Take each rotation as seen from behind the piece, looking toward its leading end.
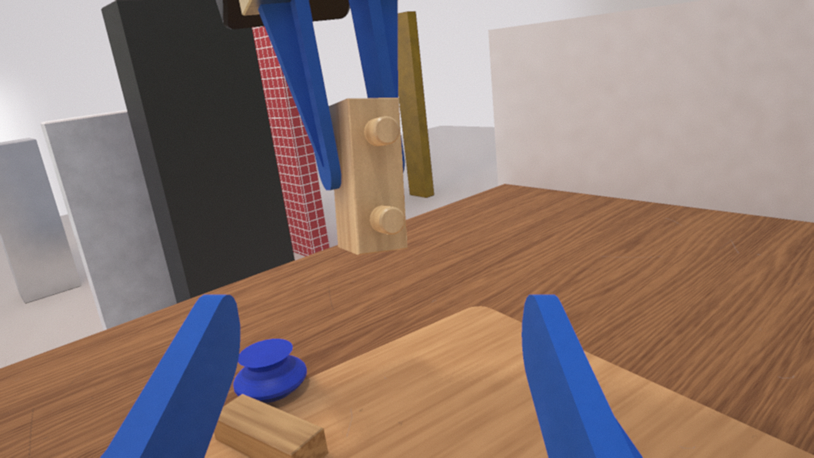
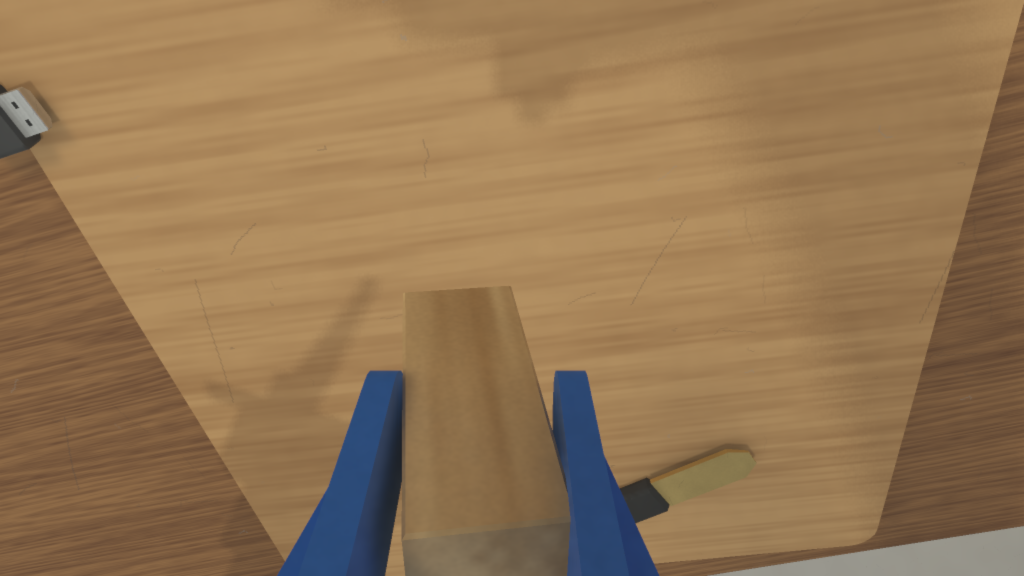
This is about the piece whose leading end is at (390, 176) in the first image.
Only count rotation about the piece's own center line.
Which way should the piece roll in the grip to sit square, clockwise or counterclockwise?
clockwise
